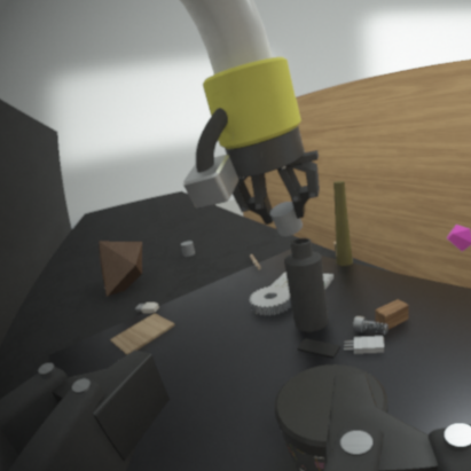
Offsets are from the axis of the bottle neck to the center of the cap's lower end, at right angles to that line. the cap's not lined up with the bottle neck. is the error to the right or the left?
to the left
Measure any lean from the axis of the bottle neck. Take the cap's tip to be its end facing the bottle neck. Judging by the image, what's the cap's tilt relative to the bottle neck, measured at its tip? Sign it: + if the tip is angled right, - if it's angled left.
14°
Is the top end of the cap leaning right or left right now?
Left
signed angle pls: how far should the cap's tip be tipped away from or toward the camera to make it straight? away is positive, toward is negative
-17°
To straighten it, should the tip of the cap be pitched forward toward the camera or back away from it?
The tip should be pitched forward toward the camera.
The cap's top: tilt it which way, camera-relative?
Away from the camera.
